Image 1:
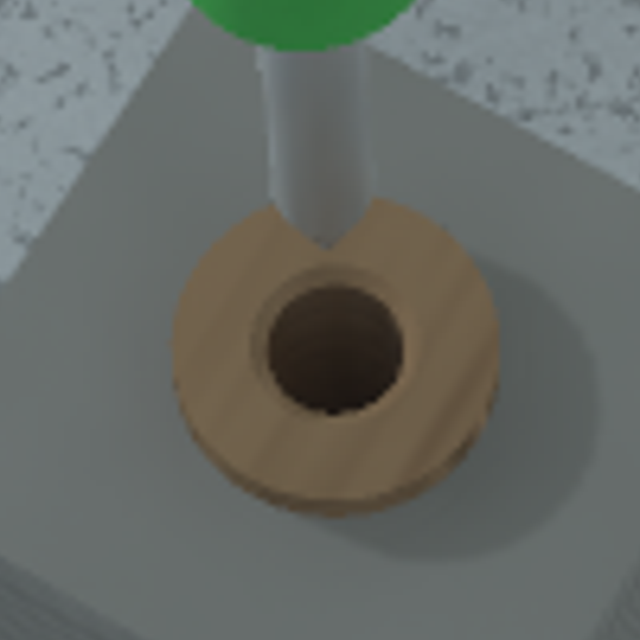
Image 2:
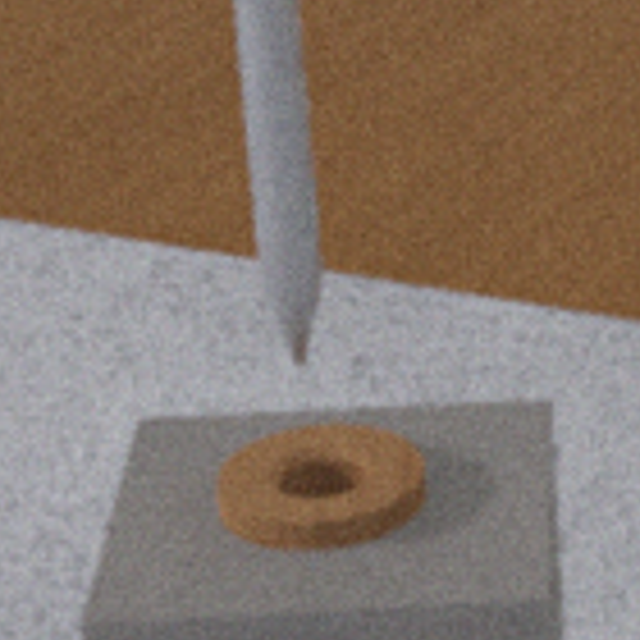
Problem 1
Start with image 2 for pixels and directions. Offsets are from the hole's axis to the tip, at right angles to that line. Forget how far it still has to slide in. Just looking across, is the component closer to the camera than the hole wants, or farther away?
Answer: farther away

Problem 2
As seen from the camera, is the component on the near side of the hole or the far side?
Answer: far

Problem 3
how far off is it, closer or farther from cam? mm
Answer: farther, 2 mm

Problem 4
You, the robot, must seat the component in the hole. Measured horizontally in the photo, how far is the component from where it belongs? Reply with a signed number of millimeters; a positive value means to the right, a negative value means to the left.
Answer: -1 mm
